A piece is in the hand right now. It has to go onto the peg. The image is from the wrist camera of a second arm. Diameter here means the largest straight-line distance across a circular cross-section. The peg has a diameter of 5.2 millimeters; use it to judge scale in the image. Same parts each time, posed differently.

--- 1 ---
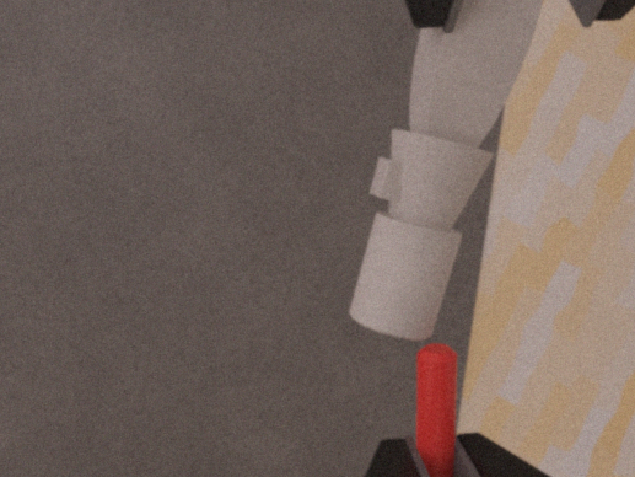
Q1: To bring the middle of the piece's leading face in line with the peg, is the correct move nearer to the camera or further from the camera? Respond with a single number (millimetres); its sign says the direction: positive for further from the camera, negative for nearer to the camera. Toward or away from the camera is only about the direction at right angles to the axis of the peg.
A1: -3.9

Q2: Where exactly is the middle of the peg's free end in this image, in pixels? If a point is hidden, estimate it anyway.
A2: (437, 348)

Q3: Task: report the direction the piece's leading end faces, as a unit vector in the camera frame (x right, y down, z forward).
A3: [-0.24, 0.94, 0.24]

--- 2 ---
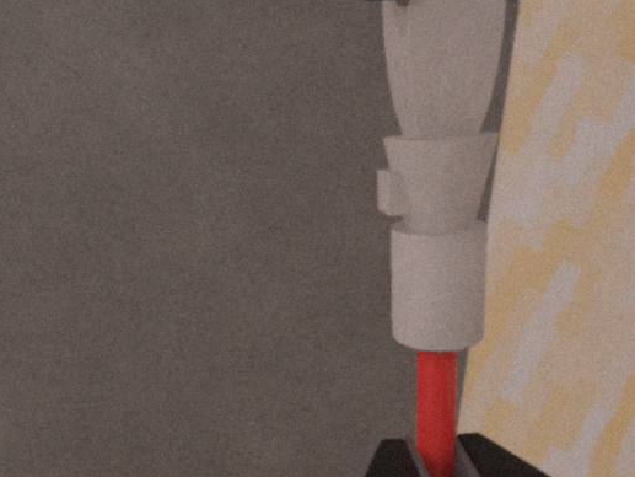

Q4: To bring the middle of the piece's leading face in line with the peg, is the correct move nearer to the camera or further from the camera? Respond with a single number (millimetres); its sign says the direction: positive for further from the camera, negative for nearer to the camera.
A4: 0.0

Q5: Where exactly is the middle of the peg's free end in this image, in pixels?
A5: (437, 348)

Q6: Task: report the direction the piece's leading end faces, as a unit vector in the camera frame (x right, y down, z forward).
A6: [0.06, 0.95, 0.30]

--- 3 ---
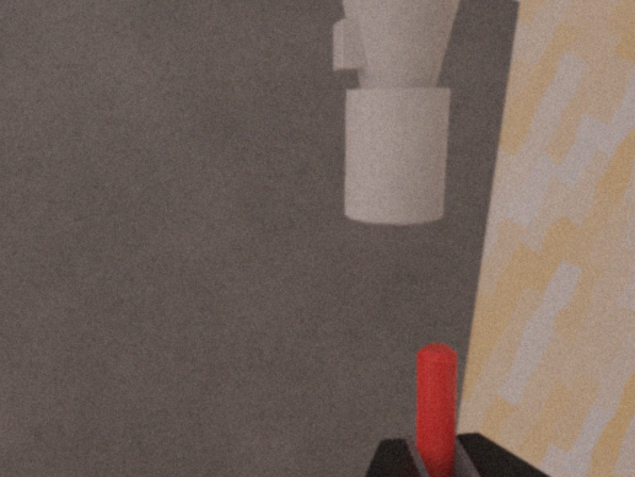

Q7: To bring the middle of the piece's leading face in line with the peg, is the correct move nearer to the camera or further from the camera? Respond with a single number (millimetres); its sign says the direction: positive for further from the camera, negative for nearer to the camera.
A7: 1.8

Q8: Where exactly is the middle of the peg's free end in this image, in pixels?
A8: (437, 348)

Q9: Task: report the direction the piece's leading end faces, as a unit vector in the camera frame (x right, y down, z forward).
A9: [0.01, 0.95, 0.30]

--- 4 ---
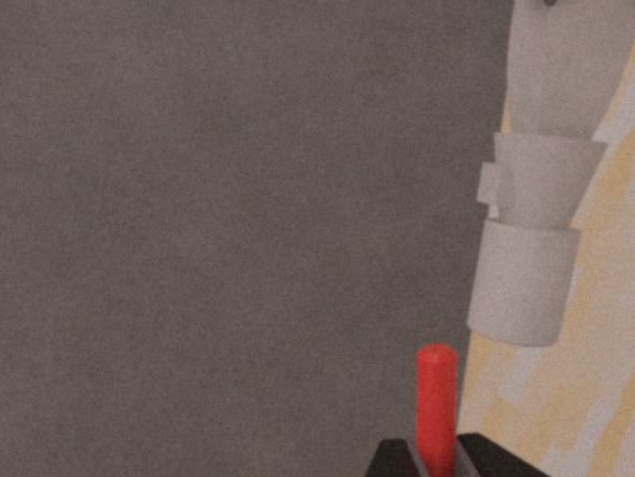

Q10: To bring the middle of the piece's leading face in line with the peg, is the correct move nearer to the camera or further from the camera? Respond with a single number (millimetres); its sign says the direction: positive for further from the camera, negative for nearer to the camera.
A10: -4.3

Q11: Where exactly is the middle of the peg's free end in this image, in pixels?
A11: (437, 348)

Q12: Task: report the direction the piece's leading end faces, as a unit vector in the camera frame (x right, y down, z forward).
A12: [-0.10, 0.96, 0.25]

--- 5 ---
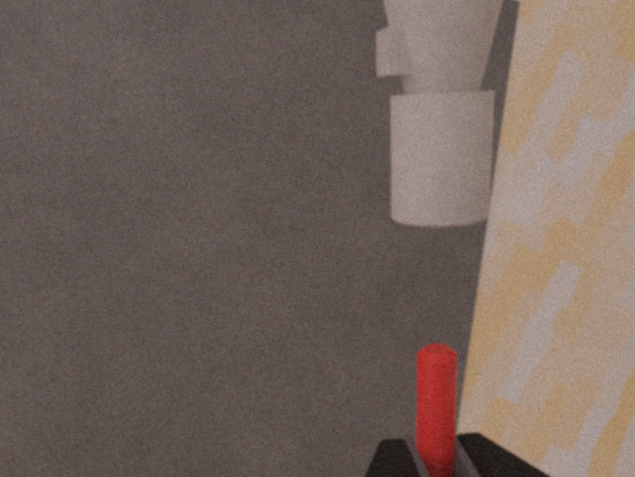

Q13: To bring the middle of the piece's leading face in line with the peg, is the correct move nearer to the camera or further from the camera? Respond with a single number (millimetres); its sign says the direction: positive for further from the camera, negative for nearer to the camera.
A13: 0.0

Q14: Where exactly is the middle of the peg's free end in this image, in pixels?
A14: (437, 348)

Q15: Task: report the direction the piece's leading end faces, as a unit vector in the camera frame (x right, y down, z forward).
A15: [0.05, 0.95, 0.31]

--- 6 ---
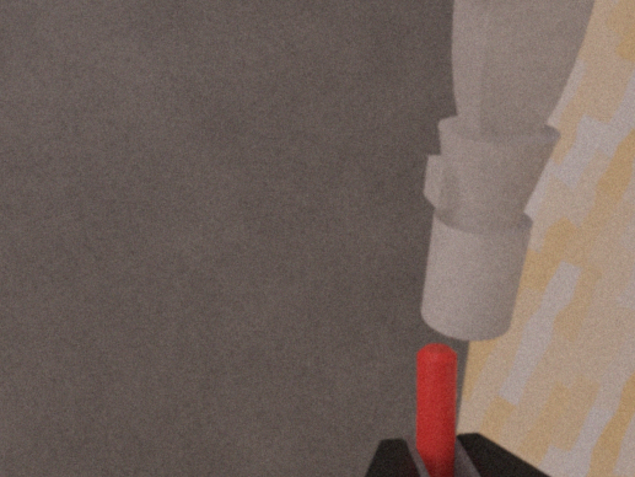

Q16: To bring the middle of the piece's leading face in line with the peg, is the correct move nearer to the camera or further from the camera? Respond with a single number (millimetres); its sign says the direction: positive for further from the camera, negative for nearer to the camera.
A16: -3.4

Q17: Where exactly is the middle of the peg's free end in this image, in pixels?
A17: (437, 348)

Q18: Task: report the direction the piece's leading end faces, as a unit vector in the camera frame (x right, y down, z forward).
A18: [-0.02, 0.87, 0.49]

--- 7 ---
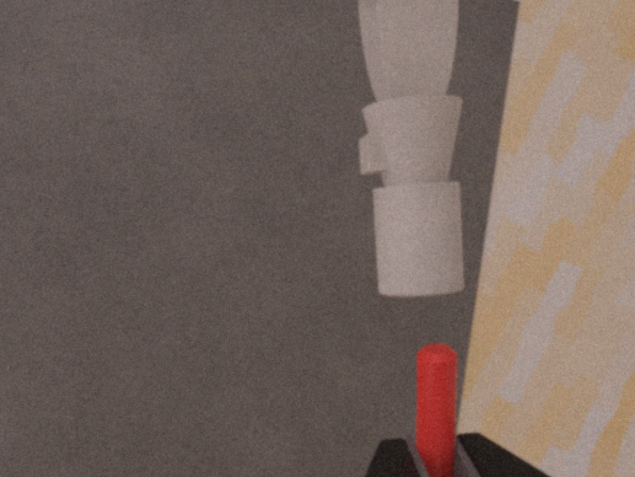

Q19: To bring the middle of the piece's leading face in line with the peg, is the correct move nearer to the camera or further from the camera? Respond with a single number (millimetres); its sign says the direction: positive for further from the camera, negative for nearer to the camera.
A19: -6.5

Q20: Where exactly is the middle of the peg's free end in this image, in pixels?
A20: (437, 348)

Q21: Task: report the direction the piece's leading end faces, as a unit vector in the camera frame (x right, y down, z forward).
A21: [0.07, 0.99, 0.11]

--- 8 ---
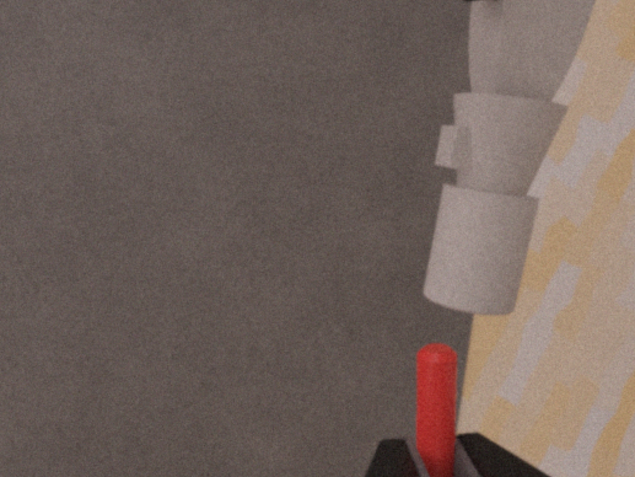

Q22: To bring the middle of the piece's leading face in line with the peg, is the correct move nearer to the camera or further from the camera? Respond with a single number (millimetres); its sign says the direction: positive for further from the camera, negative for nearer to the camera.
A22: -2.3

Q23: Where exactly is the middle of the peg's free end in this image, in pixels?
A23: (437, 348)

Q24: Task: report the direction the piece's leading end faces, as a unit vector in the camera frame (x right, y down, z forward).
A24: [-0.13, 0.96, 0.25]
